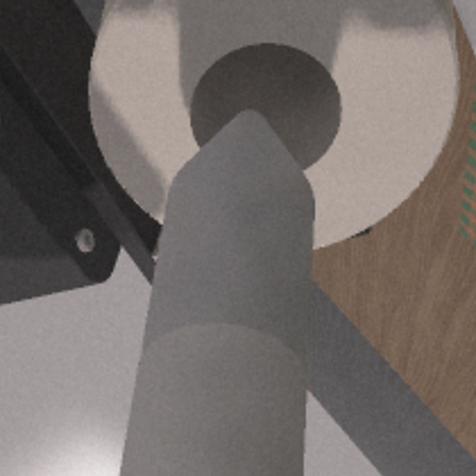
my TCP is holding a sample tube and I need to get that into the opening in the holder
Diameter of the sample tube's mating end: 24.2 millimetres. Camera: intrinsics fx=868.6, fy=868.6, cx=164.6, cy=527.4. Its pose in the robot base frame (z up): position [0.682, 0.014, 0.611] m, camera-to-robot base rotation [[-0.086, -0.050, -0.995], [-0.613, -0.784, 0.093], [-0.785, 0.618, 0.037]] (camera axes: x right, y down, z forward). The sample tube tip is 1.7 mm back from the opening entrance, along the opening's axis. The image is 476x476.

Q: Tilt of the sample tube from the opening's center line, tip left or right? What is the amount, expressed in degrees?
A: right, 1 degree

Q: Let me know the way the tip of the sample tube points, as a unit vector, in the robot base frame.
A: [-0.46, 0.65, -0.60]

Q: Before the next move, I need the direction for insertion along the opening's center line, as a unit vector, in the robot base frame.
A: [-0.46, 0.66, -0.59]

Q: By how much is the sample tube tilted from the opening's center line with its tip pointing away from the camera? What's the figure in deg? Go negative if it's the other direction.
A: 0

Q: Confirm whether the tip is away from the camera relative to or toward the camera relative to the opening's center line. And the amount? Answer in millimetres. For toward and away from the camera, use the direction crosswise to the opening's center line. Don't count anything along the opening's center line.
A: away, 1 mm
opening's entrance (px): (264, 117)
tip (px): (249, 125)
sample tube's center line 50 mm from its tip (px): (226, 338)
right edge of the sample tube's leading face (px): (266, 126)
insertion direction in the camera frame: [0.10, -0.86, 0.49]
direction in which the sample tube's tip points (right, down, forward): [0.12, -0.86, 0.50]
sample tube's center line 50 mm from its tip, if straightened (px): (231, 340)
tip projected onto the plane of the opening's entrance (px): (250, 119)
